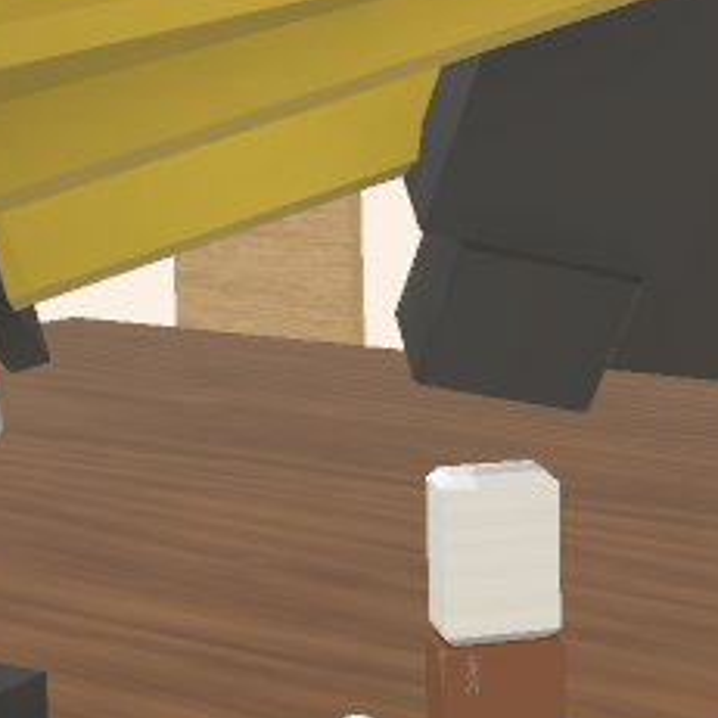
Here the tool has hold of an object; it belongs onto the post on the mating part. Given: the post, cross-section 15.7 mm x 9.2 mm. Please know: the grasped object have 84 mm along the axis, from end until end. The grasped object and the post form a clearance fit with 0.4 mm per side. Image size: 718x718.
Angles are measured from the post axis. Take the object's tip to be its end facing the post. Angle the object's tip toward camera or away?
toward
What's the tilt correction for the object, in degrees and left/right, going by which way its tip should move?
19° right
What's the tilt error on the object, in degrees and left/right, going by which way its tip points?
19° left
